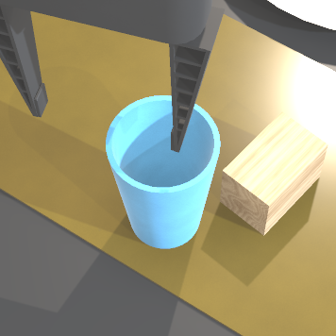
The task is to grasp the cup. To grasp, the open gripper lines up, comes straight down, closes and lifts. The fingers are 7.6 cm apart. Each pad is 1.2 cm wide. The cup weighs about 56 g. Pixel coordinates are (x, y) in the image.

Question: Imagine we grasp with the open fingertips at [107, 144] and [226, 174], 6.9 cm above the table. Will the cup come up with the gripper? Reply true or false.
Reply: true
